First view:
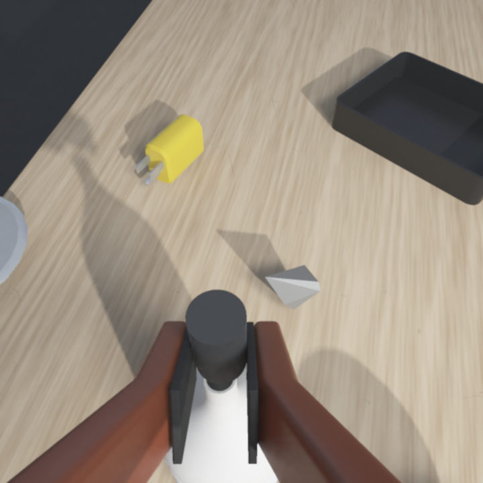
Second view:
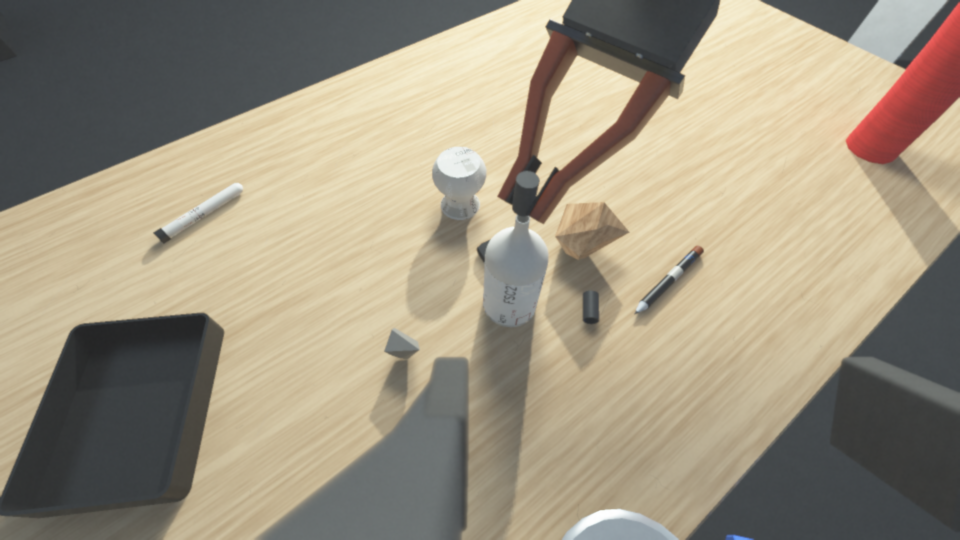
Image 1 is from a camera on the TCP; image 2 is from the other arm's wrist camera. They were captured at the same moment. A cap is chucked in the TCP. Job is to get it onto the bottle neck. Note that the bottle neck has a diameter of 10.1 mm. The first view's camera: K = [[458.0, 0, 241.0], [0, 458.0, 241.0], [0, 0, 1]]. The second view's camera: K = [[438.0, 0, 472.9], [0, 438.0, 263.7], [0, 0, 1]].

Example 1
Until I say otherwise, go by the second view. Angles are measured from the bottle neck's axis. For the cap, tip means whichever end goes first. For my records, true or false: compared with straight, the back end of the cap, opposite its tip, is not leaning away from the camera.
False
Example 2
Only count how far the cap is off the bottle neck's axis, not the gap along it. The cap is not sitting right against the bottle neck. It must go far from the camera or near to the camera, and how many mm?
Far from the camera, by 1 mm.
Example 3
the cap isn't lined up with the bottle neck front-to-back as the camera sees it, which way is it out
forward, toward the camera
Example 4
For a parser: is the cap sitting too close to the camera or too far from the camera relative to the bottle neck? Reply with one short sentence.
It is too close to the camera.
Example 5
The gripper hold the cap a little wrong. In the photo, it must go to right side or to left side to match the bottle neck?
Right side
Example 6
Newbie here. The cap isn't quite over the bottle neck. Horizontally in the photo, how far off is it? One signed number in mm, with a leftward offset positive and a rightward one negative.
+1 mm
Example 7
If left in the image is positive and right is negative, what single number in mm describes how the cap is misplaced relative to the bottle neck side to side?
+1 mm
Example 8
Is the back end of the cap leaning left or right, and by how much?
Right, 2°
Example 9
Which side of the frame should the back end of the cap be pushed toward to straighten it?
Left
